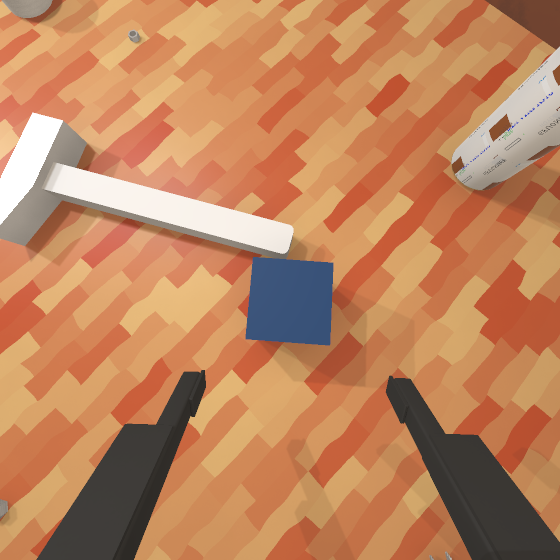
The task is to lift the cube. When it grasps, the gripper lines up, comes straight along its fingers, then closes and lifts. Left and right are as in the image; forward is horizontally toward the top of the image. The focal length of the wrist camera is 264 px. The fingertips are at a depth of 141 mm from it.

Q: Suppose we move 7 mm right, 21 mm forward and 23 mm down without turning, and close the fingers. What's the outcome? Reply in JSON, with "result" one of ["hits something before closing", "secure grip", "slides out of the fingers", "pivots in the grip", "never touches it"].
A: {"result": "never touches it"}

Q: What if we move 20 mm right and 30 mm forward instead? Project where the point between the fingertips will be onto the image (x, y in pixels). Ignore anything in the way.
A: [332, 324]

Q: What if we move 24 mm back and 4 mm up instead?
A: [297, 432]

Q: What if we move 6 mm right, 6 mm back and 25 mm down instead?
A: [304, 382]

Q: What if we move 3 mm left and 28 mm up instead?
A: [293, 394]
